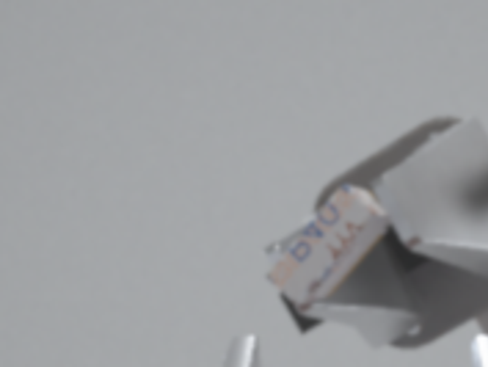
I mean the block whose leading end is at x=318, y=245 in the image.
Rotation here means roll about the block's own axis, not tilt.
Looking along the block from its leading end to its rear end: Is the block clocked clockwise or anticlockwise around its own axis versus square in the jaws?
Anticlockwise
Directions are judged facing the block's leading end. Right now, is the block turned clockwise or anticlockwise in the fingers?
Anticlockwise
